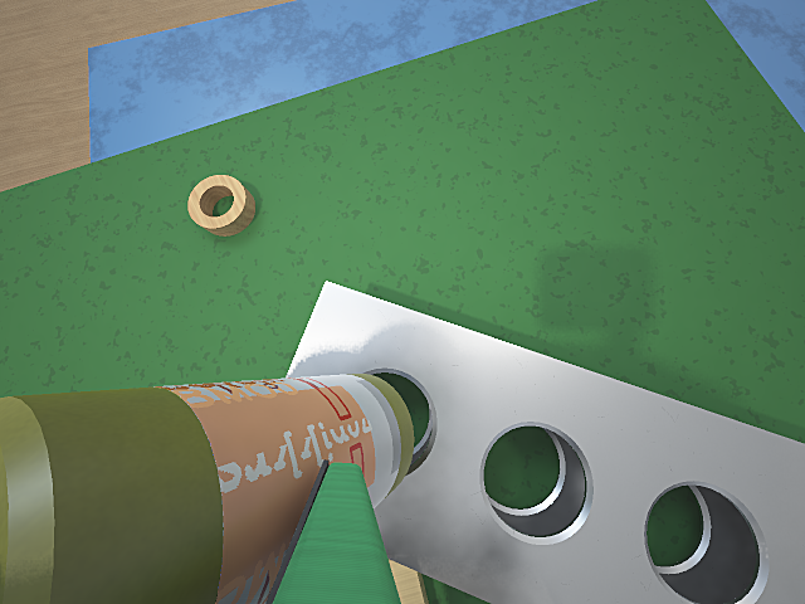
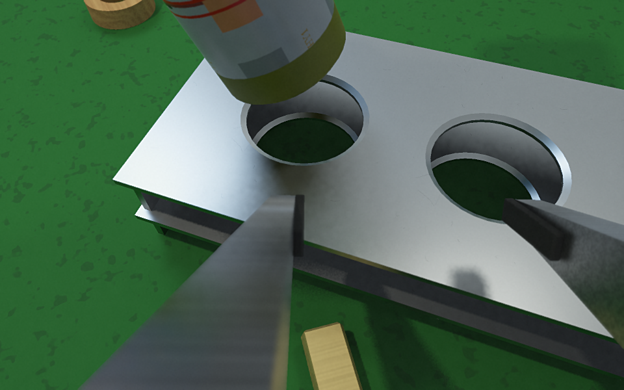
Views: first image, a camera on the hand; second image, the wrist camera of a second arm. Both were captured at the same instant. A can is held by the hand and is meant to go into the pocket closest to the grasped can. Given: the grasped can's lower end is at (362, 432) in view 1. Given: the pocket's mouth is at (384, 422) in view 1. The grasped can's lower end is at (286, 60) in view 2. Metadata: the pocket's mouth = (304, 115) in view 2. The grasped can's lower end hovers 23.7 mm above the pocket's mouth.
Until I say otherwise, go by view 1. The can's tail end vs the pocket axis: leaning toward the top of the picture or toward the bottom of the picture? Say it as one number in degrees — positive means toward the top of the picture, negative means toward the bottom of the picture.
+1
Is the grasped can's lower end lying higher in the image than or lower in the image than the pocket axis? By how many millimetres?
higher, 1.4 mm
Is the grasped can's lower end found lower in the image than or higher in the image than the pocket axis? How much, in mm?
higher, 1.4 mm
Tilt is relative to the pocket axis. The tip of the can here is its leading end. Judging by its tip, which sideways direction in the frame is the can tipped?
Right
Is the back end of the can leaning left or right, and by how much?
Left, 22°
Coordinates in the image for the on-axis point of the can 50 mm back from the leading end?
(237, 484)
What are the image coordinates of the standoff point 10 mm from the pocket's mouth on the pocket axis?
(381, 427)
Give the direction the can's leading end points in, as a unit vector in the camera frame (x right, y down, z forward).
[0.40, 0.19, 0.89]
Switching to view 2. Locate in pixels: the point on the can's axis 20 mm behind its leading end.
(257, 8)
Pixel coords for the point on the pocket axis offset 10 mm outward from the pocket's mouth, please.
(304, 94)
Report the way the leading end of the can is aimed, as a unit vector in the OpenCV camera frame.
[0.39, 0.54, 0.75]
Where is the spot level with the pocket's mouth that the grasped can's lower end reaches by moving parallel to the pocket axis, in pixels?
(289, 112)
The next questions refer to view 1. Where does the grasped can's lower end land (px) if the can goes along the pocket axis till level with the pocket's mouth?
(371, 419)
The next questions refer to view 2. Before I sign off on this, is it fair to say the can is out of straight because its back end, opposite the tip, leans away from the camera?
Yes
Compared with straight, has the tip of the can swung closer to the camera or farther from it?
closer
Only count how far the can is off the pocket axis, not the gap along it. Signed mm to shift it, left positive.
-5.4 mm
